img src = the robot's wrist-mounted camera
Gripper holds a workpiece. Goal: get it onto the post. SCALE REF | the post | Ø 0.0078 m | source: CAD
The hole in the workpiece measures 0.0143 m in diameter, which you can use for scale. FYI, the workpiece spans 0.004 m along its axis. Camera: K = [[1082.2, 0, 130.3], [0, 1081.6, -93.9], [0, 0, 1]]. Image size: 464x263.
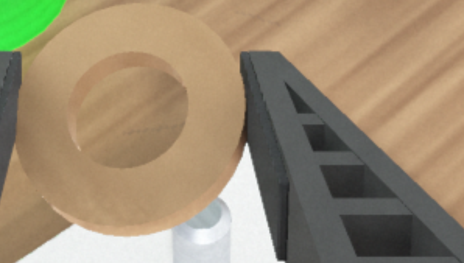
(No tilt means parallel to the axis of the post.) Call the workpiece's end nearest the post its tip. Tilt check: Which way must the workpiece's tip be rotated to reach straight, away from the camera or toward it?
The tip must be rotated 15.6° toward the camera.
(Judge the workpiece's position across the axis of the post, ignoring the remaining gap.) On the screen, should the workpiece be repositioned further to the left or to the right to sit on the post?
It should be repositioned further to the right.
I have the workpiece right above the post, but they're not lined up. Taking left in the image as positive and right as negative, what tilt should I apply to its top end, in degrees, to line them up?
-10.1°
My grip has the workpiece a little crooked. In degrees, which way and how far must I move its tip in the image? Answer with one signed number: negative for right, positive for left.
10.1°
